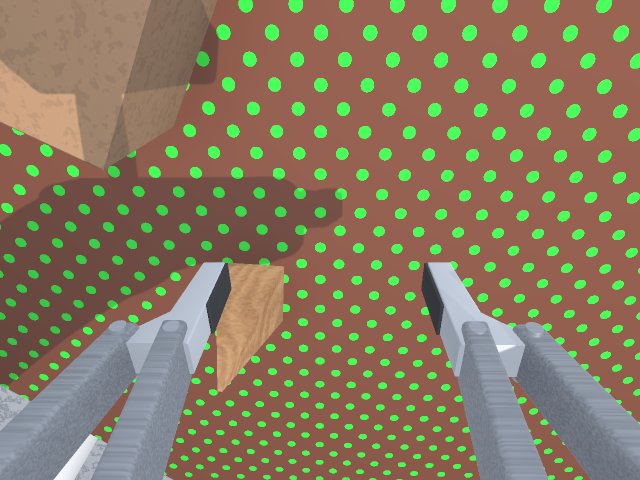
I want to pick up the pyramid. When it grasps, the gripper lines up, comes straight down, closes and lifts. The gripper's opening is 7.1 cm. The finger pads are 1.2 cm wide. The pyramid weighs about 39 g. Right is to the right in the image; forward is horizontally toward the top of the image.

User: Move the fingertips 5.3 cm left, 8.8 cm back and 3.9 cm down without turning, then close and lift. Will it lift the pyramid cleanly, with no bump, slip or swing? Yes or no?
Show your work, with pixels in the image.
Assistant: Open fingertips: (167, 368) and (293, 369)
Their height above the table: 6.8 cm
Way in: clear.
The fingers overlap it by 1.8 cm from their tips.
Width at the pads: 1.1 cm
Once gripped, the pads press on it about 15° from head-on.
Weight: about 39 g
Center of mass: (244, 312), 0.2 cm horizontally from the middle of where it's gripped
The pads can hold that.
Answer: Yes

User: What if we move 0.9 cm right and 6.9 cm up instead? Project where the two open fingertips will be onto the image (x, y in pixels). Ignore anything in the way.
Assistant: (198, 448) and (528, 454)

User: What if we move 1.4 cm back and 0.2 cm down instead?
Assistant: (234, 304) and (417, 304)
